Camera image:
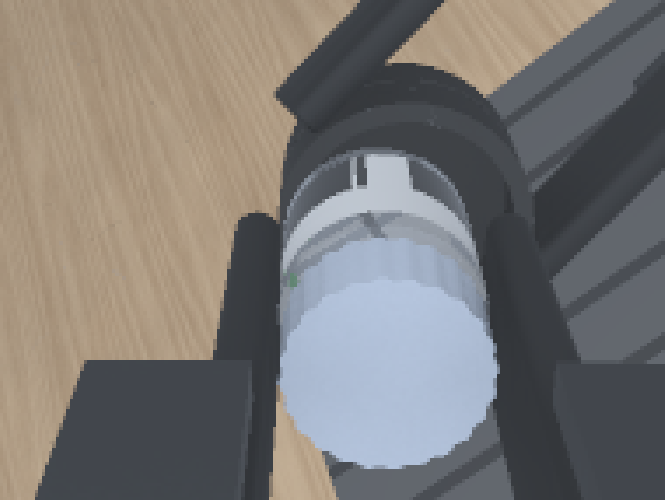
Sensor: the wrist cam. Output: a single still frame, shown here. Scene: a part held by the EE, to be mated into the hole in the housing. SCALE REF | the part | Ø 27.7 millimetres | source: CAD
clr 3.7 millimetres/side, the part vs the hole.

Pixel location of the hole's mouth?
x=406, y=227
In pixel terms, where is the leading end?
x=375, y=230
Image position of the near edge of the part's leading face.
x=367, y=157
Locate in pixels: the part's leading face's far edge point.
x=384, y=299
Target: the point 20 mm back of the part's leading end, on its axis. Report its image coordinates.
x=380, y=286
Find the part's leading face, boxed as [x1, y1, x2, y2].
[298, 156, 452, 299]
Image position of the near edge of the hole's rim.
x=394, y=123
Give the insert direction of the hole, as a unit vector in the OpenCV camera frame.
[0.01, -0.45, 0.89]
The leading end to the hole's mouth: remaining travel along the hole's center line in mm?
10.4 mm
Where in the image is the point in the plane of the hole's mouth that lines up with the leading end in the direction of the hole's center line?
x=373, y=205
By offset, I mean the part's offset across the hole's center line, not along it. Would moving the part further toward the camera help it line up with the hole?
No
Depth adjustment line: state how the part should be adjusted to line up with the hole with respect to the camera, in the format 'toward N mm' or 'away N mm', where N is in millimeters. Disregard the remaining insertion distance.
away 4.5 mm
